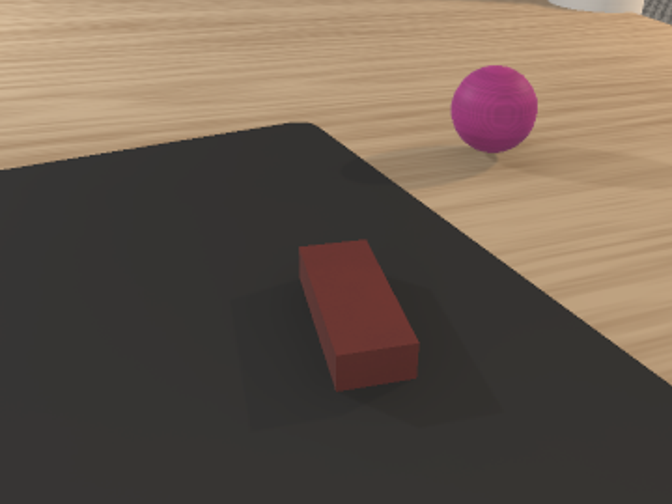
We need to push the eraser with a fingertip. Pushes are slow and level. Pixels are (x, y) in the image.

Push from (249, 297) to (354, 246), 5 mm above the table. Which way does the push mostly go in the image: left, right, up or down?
right

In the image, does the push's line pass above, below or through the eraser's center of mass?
Above it

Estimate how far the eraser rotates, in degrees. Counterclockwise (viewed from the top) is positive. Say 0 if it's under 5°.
-39
